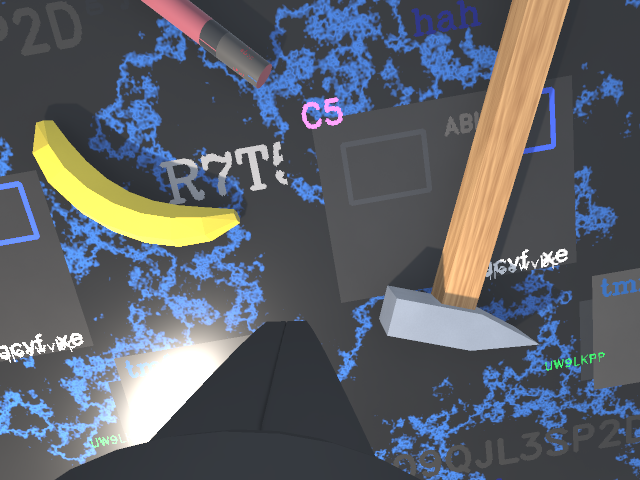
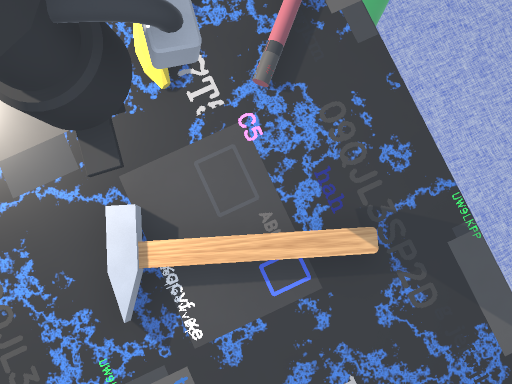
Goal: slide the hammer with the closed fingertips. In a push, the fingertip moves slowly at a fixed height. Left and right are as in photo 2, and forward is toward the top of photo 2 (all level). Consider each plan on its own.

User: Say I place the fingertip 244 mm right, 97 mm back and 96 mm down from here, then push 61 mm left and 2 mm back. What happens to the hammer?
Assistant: It slides along with almost no turn.

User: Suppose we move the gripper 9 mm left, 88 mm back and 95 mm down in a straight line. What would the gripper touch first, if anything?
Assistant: The hammer

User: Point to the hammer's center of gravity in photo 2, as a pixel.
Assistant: (141, 251)

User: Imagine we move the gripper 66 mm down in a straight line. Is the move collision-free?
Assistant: Yes.

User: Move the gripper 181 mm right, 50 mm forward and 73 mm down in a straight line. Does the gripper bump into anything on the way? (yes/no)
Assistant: no

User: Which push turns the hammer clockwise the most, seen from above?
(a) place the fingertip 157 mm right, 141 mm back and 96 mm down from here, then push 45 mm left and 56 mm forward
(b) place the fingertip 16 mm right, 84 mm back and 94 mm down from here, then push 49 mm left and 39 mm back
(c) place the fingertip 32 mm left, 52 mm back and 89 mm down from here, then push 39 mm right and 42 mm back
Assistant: (c)
